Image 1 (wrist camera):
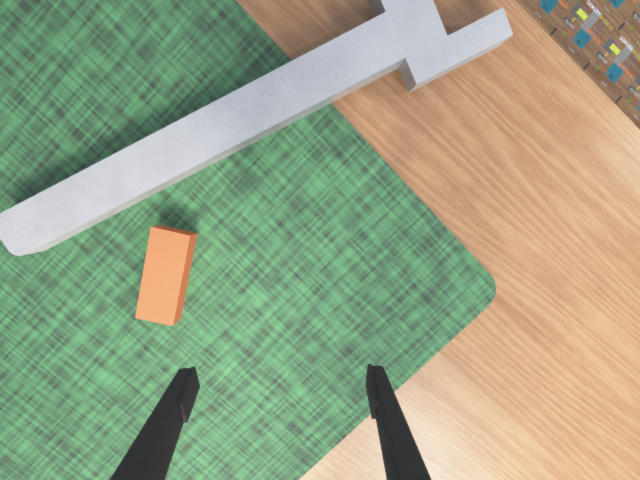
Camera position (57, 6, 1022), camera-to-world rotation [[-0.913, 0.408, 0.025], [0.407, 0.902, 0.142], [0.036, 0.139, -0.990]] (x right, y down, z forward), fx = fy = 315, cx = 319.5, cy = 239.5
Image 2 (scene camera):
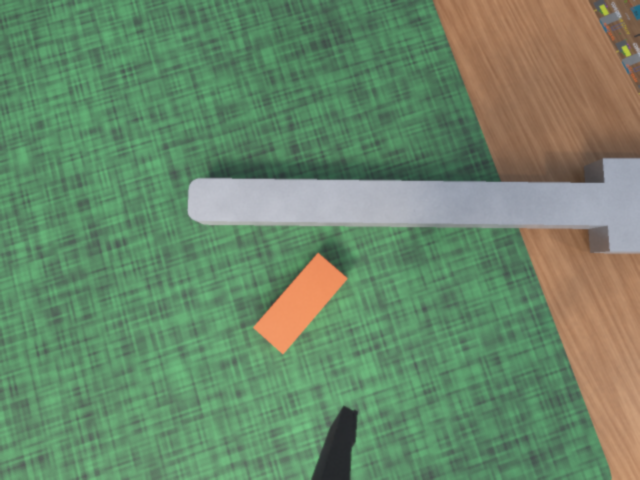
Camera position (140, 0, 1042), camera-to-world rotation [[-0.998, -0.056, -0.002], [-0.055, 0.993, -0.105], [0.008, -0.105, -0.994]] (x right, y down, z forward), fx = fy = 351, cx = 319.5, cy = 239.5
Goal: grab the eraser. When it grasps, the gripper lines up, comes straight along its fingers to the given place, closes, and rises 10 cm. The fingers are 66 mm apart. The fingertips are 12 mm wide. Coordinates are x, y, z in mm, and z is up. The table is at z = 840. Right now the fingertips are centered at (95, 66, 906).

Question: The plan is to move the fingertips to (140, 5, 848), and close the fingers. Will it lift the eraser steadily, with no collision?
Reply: Yes.

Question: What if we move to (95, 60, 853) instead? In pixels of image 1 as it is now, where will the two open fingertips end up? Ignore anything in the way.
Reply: (226, 312) and (345, 311)

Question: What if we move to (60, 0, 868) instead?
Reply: (227, 185) and (364, 186)
